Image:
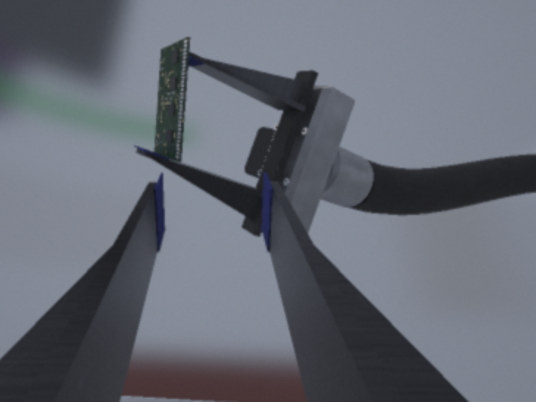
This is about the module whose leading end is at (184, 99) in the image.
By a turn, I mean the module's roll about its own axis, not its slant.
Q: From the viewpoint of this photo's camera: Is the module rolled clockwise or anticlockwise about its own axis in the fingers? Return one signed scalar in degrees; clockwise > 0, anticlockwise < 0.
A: -16
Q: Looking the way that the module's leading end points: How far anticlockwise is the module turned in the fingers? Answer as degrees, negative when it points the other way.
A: -16
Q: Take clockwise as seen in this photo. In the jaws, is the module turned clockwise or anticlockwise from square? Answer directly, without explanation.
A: Anticlockwise
